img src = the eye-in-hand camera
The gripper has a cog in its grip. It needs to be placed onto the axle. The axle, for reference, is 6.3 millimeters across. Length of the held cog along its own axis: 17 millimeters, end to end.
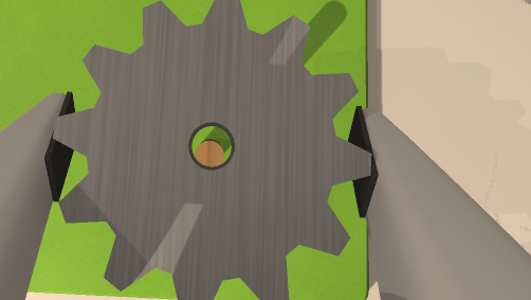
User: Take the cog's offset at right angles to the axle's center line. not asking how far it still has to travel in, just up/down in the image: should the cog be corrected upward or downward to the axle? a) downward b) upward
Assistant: a

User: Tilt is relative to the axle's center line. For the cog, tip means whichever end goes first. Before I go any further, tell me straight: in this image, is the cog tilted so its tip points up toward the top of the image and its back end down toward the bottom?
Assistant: No
